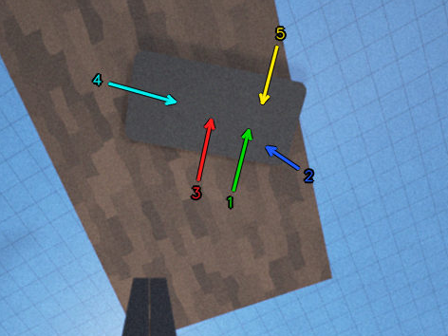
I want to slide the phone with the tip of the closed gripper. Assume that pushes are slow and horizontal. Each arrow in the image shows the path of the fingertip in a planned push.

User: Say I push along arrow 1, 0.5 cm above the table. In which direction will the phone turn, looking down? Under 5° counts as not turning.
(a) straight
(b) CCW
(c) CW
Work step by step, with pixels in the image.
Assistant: The push goes from (233, 190) to (248, 130).
In the image, it goes mostly up.
The center of mass is at (213, 112).
The push's line passes right of the center of mass.
Pushing up, right of the center of mass, turns it counterclockwise.
Answer: b
